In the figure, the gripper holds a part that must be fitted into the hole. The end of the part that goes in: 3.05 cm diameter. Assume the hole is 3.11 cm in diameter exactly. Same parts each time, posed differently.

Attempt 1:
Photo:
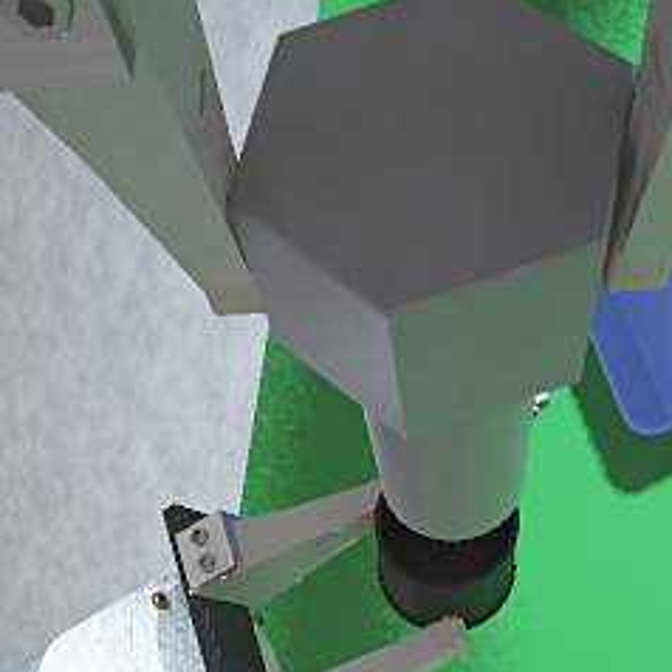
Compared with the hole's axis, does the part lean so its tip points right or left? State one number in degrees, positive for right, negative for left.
2
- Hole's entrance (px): (446, 518)
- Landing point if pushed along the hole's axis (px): (452, 509)

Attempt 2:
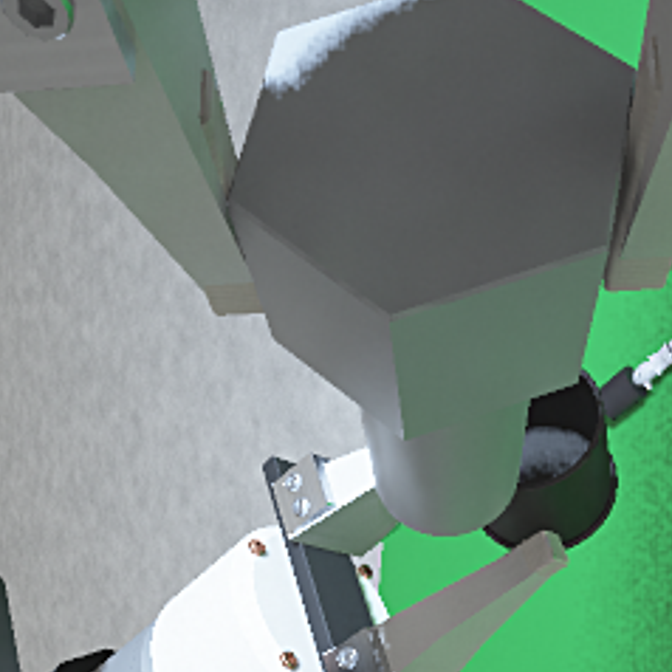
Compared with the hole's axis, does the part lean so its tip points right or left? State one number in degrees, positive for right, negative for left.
-11
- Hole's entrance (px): (524, 419)
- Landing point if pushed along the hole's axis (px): (449, 479)

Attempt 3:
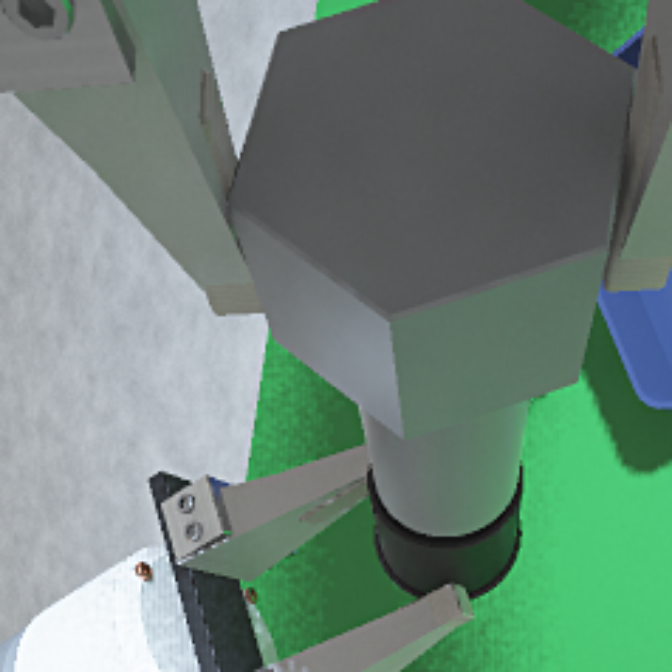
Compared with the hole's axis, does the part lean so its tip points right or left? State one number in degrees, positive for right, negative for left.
0
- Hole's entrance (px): (445, 476)
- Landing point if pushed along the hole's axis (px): (446, 476)

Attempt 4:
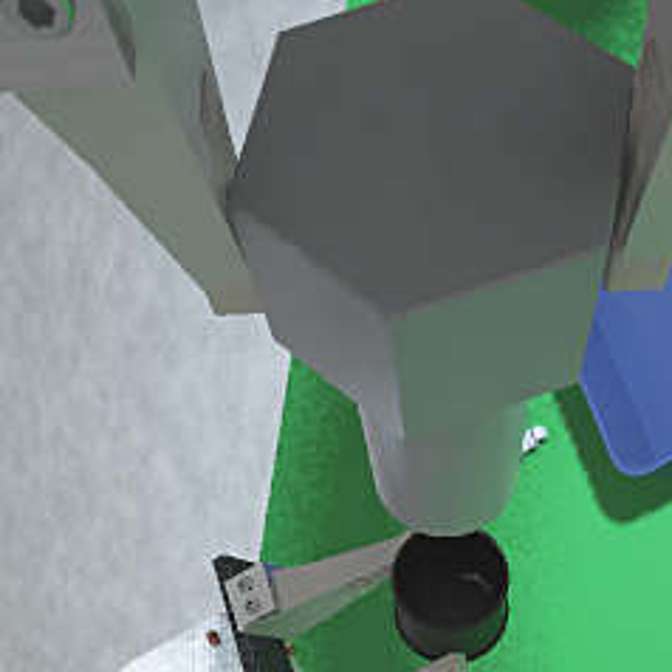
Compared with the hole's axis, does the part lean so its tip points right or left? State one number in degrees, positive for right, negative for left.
0
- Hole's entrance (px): (450, 575)
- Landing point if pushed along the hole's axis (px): (450, 575)
